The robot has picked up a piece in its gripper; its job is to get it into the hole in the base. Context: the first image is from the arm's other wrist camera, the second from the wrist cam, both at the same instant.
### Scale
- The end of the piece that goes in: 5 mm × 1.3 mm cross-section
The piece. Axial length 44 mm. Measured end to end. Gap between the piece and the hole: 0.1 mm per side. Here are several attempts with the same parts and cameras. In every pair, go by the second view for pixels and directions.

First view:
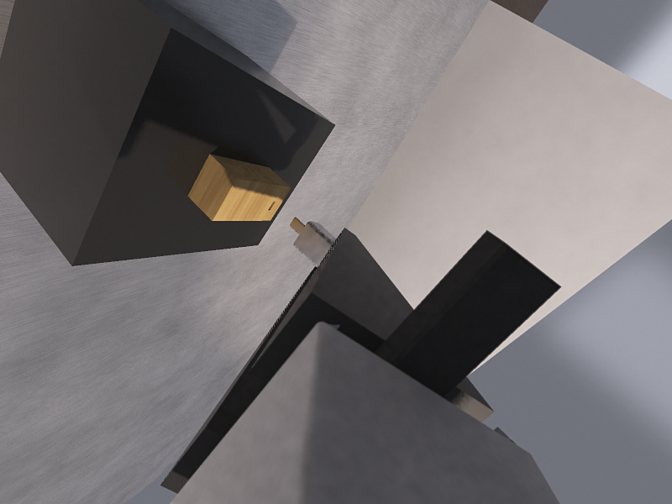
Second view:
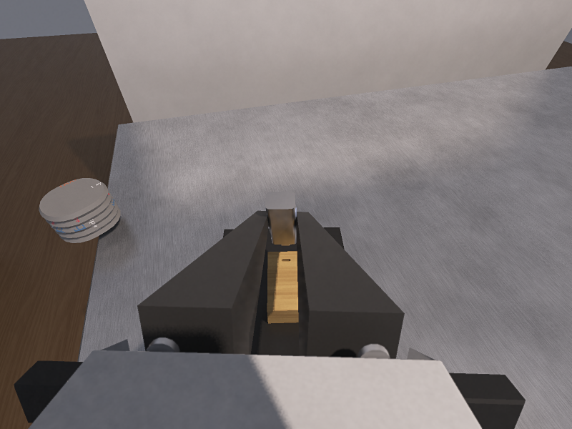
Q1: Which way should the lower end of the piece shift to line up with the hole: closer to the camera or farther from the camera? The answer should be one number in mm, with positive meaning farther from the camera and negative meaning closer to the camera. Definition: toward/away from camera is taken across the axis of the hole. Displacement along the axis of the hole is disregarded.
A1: -2.3
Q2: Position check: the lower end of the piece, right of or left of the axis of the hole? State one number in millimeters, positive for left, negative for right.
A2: 0.6
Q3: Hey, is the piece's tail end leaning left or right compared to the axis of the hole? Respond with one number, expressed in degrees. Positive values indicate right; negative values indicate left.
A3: -3
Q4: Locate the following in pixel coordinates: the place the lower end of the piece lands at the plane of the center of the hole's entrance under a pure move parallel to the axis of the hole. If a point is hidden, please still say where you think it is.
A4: (285, 256)

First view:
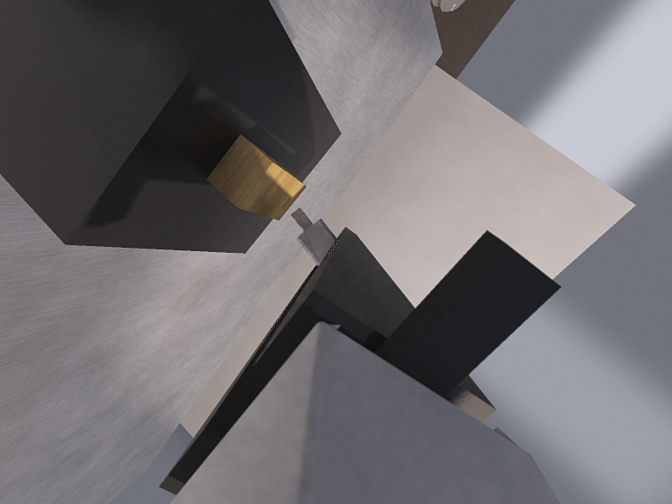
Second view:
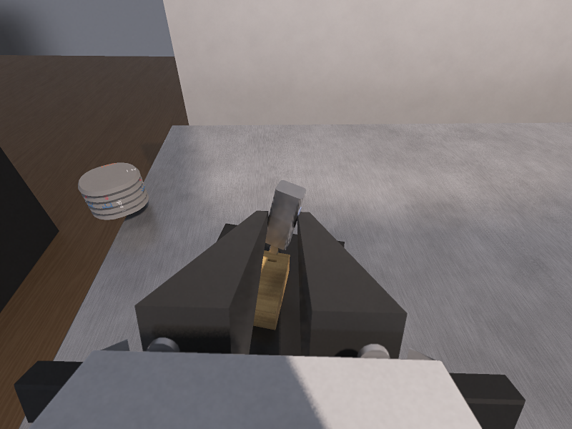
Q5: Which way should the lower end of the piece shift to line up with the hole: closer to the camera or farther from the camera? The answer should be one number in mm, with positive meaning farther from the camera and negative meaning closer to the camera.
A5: -1.4
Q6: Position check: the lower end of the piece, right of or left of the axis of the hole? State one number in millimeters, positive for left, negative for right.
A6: -0.5
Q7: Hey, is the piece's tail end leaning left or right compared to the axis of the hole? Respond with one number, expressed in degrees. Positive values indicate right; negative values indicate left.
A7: 11
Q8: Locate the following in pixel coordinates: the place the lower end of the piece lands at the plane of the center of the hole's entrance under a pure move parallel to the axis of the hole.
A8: (273, 258)

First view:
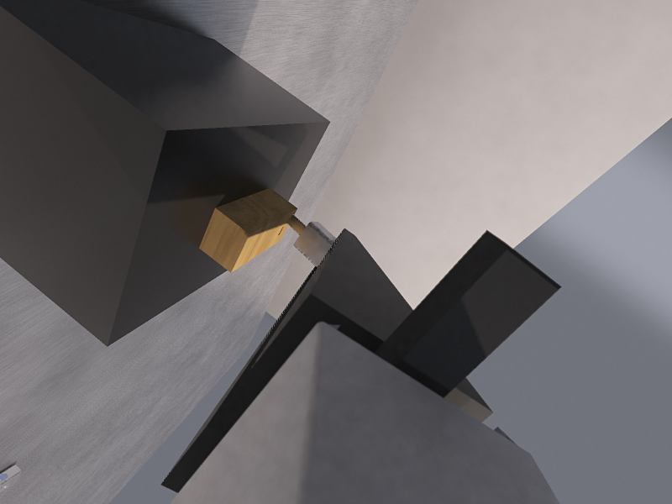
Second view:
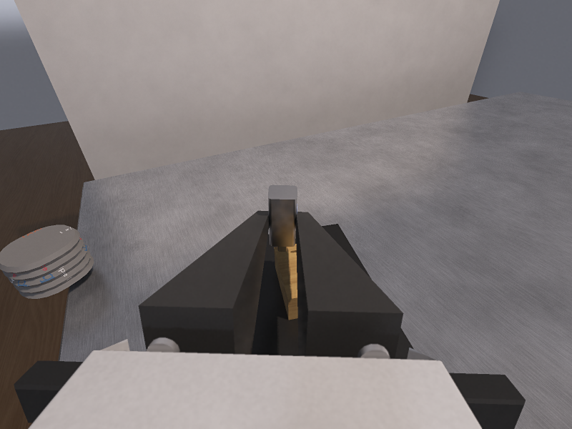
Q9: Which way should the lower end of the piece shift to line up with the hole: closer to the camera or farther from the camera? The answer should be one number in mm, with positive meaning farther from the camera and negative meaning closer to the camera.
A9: -0.1
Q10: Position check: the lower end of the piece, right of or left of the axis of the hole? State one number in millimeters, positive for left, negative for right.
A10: 6.9
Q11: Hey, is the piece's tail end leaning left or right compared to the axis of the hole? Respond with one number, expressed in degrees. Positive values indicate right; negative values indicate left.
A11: 2
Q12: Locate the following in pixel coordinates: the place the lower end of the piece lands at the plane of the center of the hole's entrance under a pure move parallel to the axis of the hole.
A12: (282, 251)
